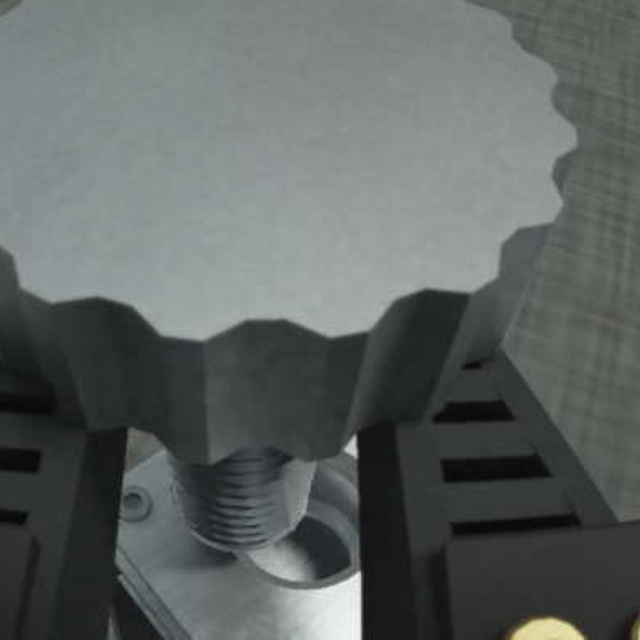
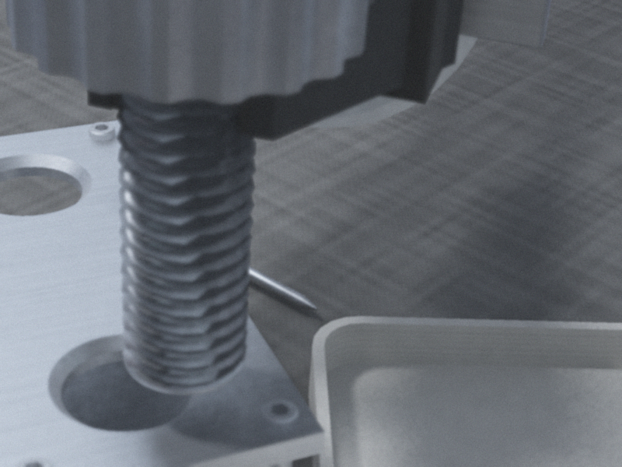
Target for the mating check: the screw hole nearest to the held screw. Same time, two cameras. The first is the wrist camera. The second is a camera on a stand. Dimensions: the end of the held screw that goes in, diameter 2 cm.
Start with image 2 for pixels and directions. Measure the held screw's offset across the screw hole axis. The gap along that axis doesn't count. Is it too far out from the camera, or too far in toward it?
Too far in toward the camera, 4 mm.
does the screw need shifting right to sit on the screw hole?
no
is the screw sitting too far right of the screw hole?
yes
